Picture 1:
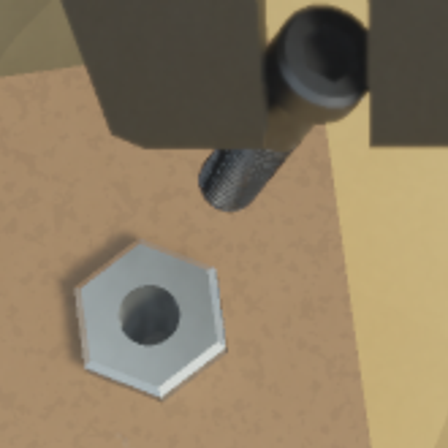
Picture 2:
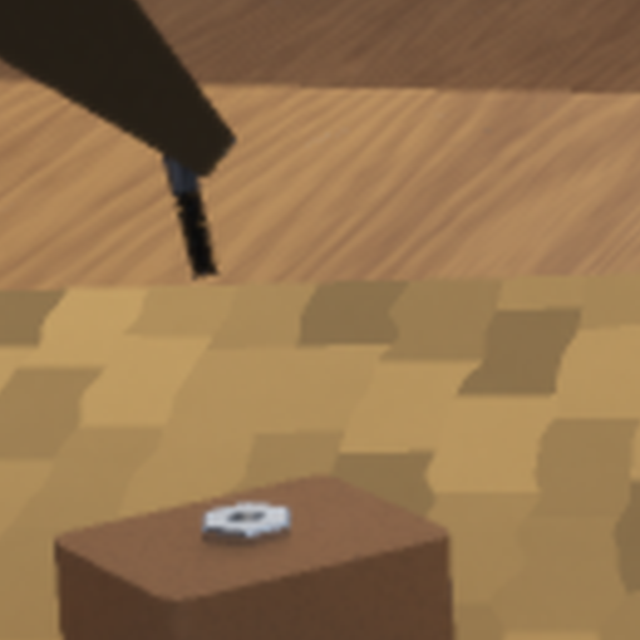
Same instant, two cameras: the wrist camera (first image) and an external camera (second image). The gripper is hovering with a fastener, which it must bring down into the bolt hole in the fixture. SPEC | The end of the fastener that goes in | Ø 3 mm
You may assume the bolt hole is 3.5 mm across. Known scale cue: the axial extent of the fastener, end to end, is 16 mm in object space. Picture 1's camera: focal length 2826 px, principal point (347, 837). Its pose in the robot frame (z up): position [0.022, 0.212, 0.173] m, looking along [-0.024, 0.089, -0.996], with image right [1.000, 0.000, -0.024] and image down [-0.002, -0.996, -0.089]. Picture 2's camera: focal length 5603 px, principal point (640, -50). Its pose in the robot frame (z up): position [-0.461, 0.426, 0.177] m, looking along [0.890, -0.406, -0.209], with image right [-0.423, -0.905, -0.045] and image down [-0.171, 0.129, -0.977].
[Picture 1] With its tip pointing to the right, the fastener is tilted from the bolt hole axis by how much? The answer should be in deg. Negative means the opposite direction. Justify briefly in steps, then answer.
Tip at (226, 184)
10 mm back along its center line: (289, 105)
If it were straight, that would be at (211, 112)
The difference has a component of 77.3 px to the right
At about 22.39 px/mm, that's 77.3 / 22.39 = 3.5 mm
Its top leans asin(3.5 / 10) = 20° that way, so its tip points to the left
Answer: -20
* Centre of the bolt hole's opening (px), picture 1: (149, 315)
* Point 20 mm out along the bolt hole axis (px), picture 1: (110, 203)
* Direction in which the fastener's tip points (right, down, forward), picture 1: [-0.32, 0.14, 0.94]
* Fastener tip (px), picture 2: (206, 276)
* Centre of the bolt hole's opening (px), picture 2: (246, 516)
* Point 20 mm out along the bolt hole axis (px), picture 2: (233, 308)
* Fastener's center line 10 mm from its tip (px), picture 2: (181, 171)
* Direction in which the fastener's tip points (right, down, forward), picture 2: [0.24, 0.97, -0.09]
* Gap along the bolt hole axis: 21.8 mm
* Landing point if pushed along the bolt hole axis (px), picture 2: (220, 501)
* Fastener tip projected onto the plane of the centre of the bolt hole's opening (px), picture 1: (252, 309)
